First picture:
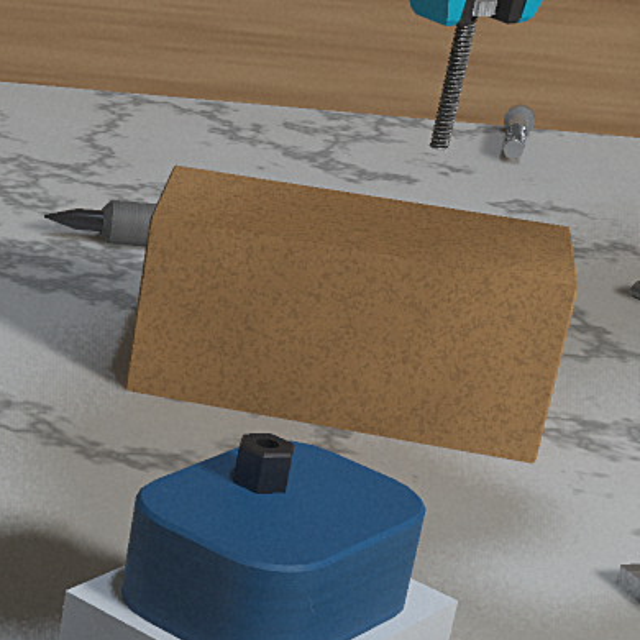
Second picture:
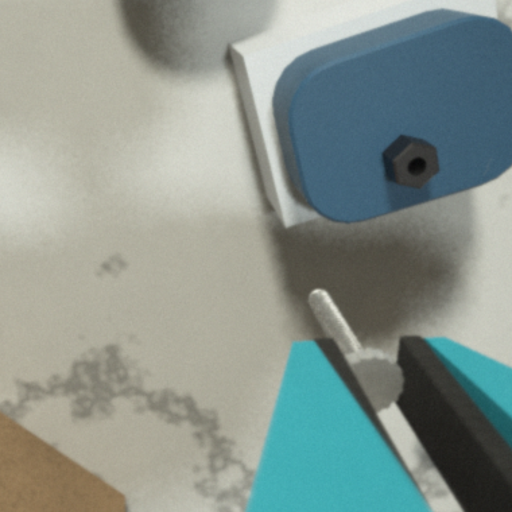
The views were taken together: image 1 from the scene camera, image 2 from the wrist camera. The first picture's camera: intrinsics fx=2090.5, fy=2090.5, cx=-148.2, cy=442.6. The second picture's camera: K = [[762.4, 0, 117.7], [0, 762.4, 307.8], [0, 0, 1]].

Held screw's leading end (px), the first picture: [438, 147]
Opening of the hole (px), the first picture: [267, 443]
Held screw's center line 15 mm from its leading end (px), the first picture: [460, 50]
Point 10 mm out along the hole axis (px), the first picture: [278, 383]
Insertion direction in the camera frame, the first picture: [-0.08, 0.90, 0.42]
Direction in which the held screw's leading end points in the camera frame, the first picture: [-0.09, 0.90, 0.43]
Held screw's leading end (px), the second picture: [318, 299]
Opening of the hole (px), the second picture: [417, 166]
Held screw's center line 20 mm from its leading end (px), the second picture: [362, 371]
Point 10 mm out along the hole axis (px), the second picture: [438, 181]
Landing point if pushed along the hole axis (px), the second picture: [262, 202]
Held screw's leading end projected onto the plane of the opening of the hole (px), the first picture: [384, 406]
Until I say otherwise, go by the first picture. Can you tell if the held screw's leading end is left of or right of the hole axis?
Right
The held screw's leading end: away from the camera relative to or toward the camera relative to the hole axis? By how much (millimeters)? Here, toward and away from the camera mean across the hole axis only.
Away, 23 mm
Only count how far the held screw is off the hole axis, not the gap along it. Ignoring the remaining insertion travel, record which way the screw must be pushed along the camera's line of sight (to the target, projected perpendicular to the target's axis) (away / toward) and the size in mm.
Toward, 23 mm
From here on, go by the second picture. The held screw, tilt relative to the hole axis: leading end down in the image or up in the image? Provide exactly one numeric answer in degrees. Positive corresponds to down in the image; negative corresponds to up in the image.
1
